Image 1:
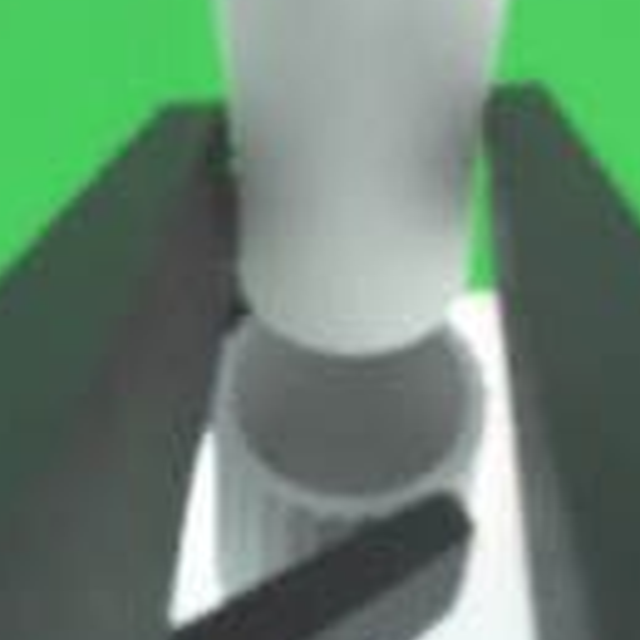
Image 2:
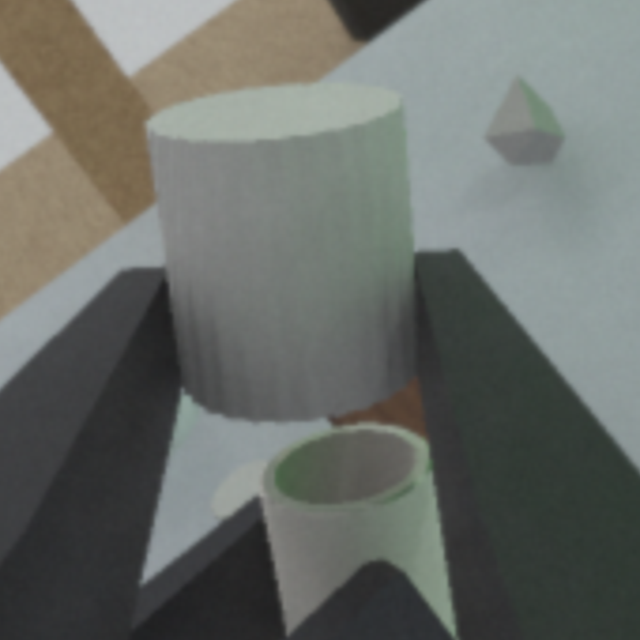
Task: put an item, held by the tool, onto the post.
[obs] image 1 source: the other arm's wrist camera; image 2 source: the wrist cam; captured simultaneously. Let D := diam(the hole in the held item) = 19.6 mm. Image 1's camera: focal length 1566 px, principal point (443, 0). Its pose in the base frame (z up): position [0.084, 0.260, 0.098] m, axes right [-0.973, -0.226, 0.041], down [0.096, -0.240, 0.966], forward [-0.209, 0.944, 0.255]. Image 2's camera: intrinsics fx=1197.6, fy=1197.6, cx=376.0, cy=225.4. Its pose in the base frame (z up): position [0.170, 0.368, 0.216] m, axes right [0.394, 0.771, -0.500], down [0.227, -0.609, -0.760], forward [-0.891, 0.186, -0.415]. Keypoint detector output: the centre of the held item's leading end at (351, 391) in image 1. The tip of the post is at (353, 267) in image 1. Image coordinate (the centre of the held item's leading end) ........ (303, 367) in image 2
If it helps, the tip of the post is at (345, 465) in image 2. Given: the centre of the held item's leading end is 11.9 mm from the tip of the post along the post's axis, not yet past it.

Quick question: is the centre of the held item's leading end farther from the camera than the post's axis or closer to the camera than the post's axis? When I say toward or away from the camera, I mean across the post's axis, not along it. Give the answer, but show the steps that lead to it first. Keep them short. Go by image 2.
Image 2: leading end at (303, 367), post at (345, 465)
Image 1: leading end at (351, 391), post at (353, 267)
Let g be the gap along the axis, d the offset away from image 2's camera, and s the offset to the right in image 2
s ≈ -2.3 mm
In image 2 it looks 9.9 mm out along the axis: 0.88 g + 0.48 d + 0.01 s = 9.9
In image 1 it looks 0.1 mm across the axis (right is positive): 0.88 d - 0.47 s = 0.1
Solving: g = 11.9 mm, d = -1.1 mm
Final answer: closer
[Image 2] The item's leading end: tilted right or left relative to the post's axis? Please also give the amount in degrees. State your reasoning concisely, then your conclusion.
Leading end at (303, 367)
20 mm back along its center line: (281, 168)
If it were straight, that would be at (266, 170)
The difference has a component of 15.6 px right
At about 10.95 px/mm, that's 15.6 / 10.95 = 1.4 mm
Its back end leans asin(1.4 / 20) = 4° that way, so its leading end points left
Final answer: 4° left
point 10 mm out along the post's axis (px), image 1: (351, 350)
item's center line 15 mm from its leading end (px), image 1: (342, 490)
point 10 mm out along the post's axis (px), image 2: (329, 375)
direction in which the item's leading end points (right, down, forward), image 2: [0.08, 0.95, 0.30]
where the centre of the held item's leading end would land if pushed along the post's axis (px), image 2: (323, 475)
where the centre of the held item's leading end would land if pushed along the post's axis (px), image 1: (353, 293)
